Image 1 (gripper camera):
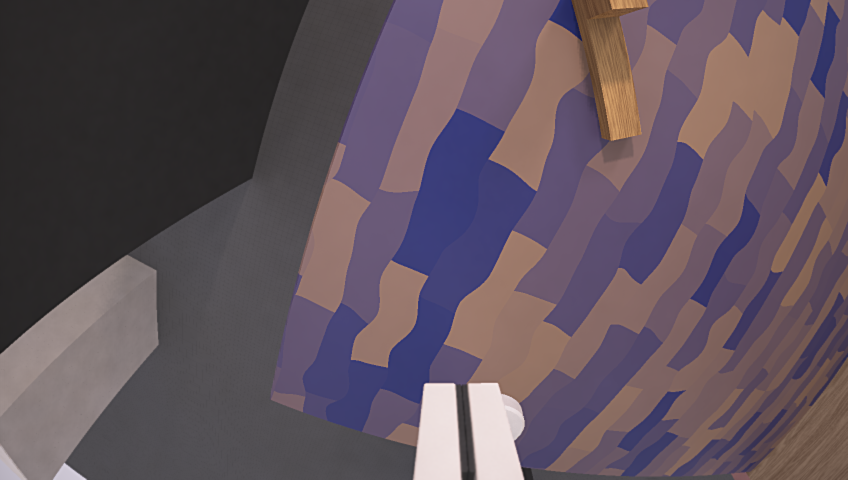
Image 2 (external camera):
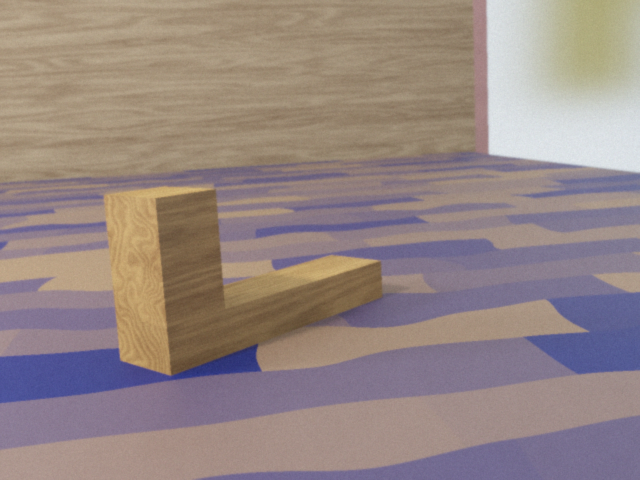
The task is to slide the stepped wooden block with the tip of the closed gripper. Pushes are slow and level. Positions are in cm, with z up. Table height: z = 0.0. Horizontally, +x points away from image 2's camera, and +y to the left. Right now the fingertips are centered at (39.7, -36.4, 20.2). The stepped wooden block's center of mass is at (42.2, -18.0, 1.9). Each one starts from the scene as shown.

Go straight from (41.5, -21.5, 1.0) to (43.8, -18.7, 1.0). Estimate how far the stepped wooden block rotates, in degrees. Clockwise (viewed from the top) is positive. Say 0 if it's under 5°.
-34

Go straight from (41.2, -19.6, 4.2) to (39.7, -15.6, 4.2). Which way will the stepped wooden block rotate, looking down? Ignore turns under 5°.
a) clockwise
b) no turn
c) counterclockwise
a

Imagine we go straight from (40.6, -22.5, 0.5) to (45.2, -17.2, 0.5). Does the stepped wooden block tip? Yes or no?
No

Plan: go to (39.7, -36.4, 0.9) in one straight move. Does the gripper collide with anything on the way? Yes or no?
No

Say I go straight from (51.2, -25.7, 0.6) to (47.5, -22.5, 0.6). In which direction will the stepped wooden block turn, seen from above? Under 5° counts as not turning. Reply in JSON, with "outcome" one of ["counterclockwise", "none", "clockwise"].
{"outcome": "none"}

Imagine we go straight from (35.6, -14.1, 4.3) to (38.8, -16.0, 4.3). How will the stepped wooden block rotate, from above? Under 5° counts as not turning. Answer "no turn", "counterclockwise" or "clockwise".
no turn
